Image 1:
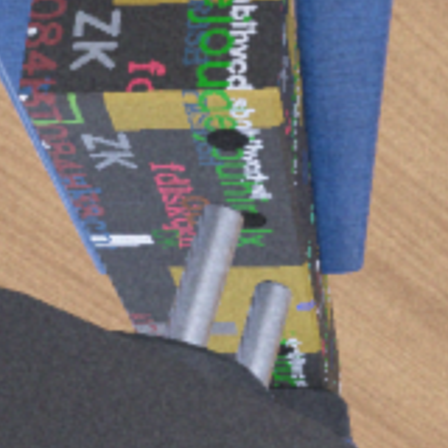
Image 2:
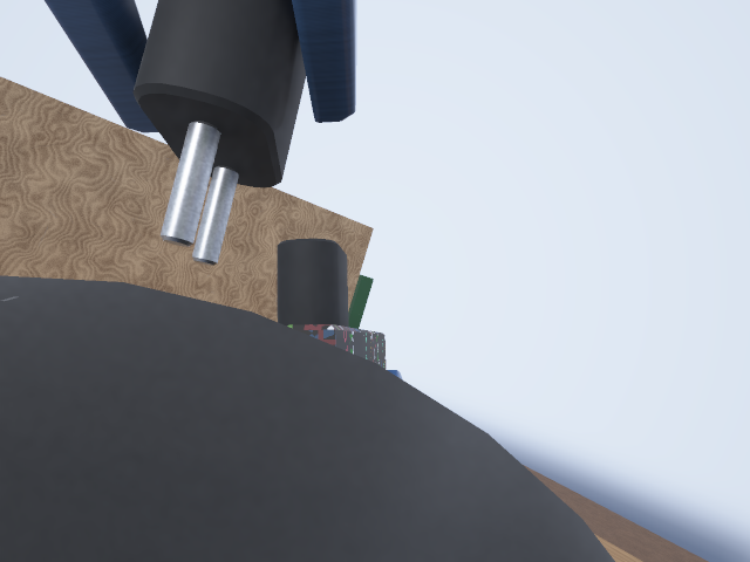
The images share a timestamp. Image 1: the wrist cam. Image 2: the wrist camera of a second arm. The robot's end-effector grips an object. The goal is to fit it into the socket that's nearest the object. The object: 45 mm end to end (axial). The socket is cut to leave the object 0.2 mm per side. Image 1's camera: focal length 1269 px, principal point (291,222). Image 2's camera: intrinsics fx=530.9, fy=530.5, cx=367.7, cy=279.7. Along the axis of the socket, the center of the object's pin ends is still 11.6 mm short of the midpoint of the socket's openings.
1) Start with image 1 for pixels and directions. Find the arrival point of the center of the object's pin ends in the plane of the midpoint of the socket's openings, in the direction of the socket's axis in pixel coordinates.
(255,158)

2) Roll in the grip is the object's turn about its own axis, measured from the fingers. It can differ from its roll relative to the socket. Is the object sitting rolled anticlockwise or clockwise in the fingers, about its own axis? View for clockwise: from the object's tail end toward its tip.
Anticlockwise

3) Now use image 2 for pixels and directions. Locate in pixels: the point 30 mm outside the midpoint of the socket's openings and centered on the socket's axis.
(221,150)

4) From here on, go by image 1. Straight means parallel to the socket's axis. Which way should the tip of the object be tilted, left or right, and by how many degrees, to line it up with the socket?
Left, 12 degrees

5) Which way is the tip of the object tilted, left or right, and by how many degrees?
Right, 12 degrees

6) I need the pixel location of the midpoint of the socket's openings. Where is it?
(238,182)

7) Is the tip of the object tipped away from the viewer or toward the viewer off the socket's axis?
Toward

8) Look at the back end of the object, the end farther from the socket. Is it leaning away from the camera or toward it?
Away

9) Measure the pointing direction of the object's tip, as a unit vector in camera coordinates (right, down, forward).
[0.24, -0.89, 0.39]

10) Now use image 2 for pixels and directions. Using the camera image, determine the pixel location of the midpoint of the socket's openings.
(220,330)

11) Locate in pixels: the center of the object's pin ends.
(191,254)

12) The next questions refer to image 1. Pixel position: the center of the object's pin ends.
(251,250)

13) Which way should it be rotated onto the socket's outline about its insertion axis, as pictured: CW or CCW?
CW

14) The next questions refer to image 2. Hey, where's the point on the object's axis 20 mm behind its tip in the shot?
(222,132)

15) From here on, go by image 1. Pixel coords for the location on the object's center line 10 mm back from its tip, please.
(226,336)

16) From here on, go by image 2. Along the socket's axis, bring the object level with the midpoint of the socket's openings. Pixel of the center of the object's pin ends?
(190,330)

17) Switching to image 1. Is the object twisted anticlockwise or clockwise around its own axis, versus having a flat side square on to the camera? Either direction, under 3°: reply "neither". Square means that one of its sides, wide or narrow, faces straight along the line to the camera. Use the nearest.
Anticlockwise

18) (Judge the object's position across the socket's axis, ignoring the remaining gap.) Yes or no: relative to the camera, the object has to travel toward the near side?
No

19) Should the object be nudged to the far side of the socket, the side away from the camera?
Yes
